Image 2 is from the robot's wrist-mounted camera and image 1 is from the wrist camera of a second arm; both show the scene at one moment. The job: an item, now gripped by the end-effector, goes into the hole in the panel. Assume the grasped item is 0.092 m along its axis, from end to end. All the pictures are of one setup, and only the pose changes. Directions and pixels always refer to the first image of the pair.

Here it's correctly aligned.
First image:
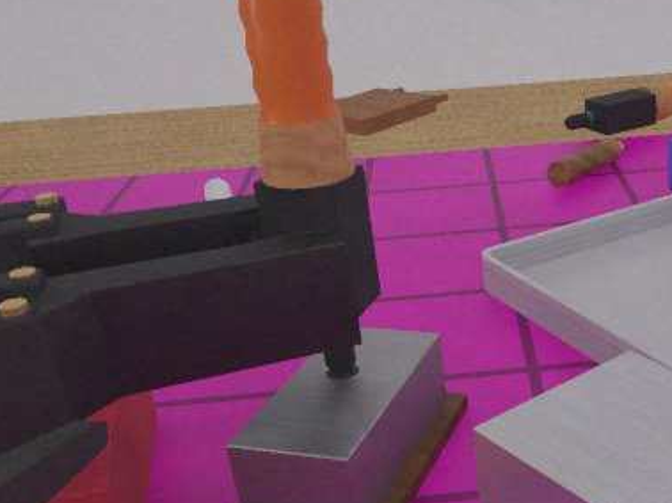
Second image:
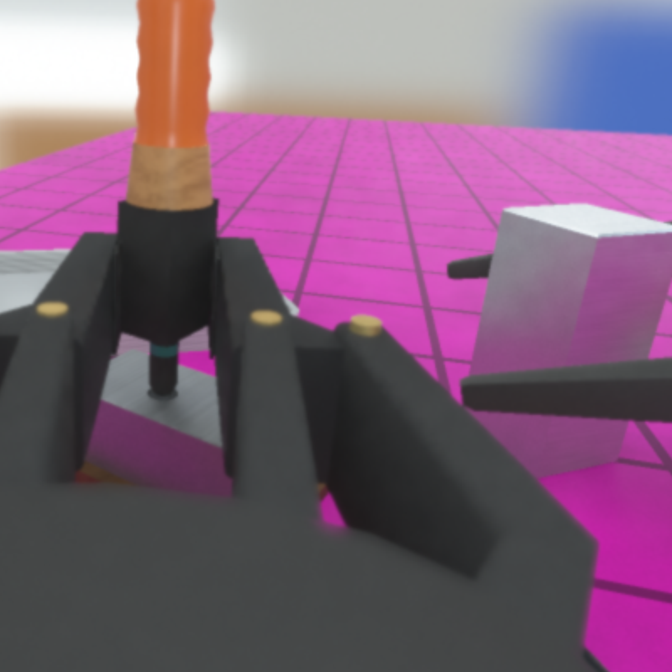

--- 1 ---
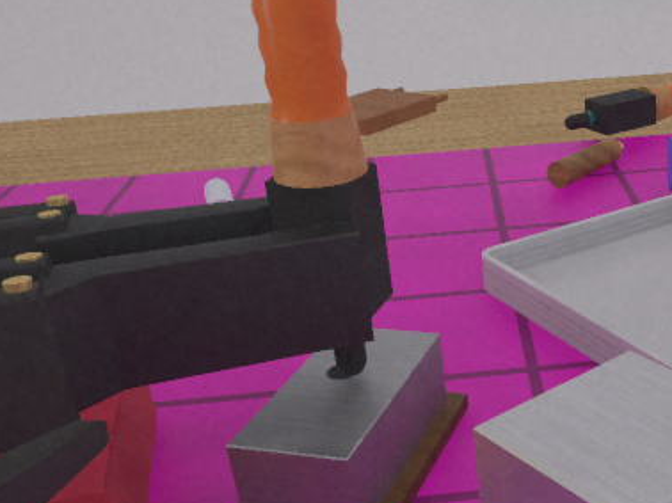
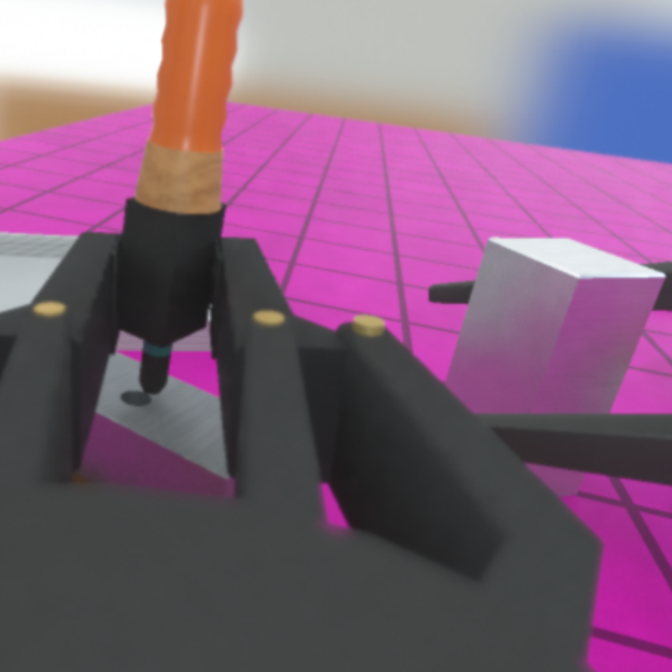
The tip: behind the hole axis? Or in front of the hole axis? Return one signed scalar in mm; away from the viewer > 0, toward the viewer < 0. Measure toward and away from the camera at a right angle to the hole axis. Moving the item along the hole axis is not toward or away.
-3
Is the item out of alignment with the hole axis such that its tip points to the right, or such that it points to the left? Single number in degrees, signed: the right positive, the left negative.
0
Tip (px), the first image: (353, 370)
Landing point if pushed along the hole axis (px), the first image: (354, 376)

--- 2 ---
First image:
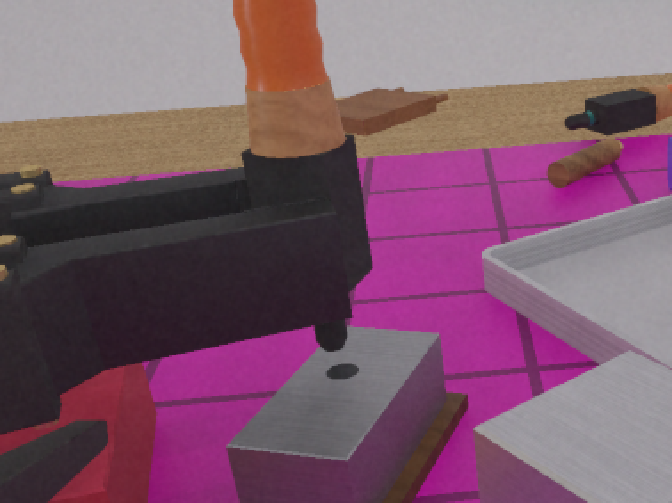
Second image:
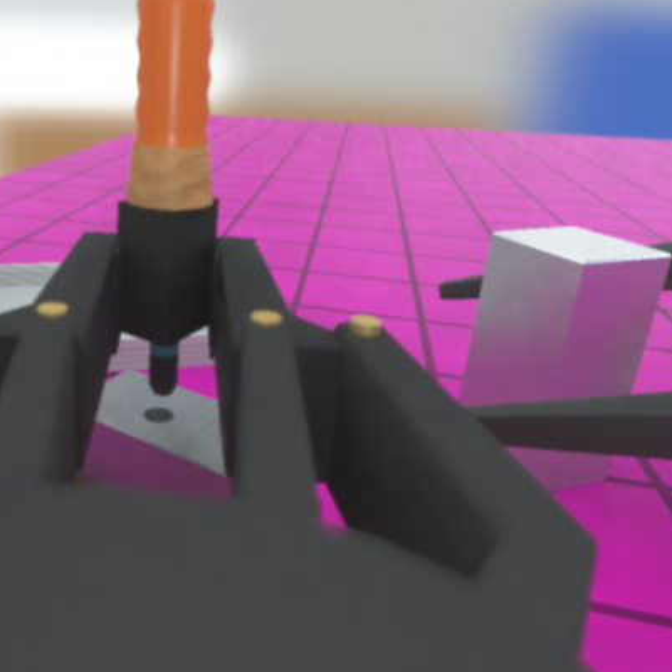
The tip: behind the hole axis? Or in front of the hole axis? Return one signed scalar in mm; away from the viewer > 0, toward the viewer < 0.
-1
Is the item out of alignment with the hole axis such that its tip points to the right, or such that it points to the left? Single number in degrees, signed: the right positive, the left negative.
0
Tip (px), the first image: (333, 346)
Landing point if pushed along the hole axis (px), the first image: (338, 374)
